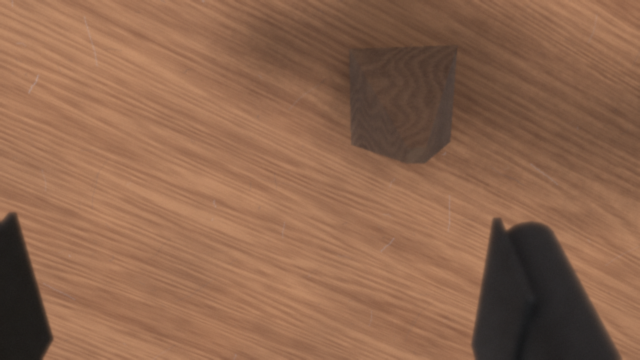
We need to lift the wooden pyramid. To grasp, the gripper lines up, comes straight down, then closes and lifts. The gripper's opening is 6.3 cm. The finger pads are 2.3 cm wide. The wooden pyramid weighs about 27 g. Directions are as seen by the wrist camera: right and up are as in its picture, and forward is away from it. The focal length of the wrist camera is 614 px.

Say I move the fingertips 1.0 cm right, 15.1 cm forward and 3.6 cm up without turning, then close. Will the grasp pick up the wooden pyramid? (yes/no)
no

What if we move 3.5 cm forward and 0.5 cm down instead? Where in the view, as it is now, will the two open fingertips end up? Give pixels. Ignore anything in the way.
(117, 276) and (434, 280)
